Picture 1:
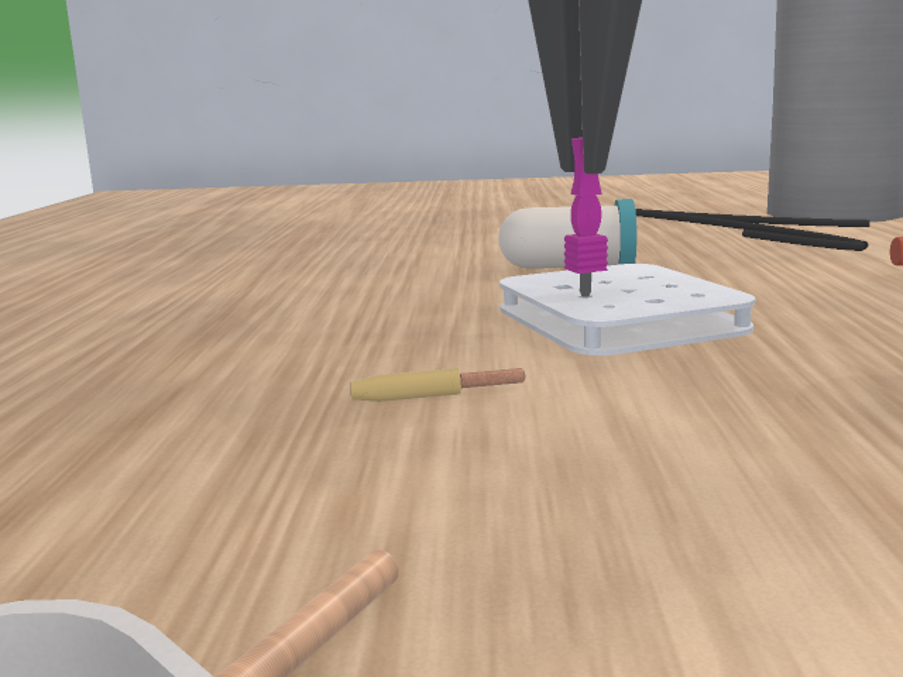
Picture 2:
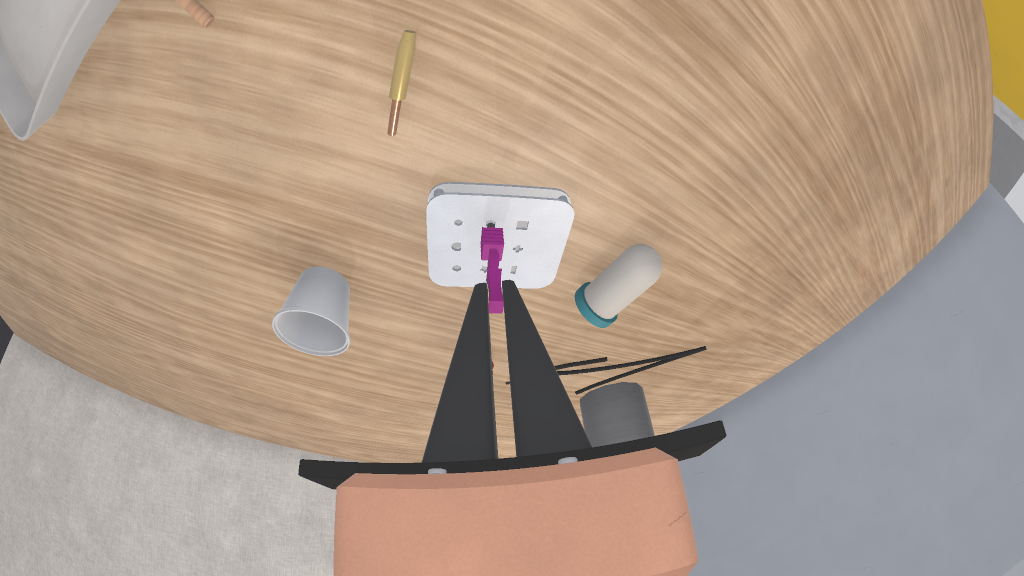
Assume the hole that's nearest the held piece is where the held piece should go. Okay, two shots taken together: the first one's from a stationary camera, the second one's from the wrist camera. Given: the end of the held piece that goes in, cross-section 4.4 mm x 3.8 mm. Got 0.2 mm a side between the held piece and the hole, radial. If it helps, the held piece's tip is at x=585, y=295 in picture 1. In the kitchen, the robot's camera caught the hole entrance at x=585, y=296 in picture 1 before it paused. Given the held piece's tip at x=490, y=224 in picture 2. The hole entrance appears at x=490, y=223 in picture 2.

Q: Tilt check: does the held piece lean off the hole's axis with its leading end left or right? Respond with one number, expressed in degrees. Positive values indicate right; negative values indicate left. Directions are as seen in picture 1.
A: 0
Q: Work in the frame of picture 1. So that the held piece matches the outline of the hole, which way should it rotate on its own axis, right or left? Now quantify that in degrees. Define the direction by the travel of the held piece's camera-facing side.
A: Unclear from this view: somewhere between 6° left and 22° right. I'd look again from closer, or from another side.
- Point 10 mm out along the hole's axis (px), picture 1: x=585, y=266
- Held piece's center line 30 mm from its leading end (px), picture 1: x=586, y=205
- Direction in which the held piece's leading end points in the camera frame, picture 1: [0.03, 0.96, 0.27]
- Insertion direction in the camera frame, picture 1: [0.03, 0.96, 0.27]
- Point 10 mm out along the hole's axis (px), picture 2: x=491, y=237
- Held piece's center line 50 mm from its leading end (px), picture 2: x=495, y=304
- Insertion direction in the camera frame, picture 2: [-0.08, -0.77, 0.64]
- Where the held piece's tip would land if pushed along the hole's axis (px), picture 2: x=490, y=224
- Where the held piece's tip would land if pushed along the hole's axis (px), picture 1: x=585, y=296
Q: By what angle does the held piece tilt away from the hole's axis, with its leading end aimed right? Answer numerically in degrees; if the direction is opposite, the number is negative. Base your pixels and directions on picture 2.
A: 0
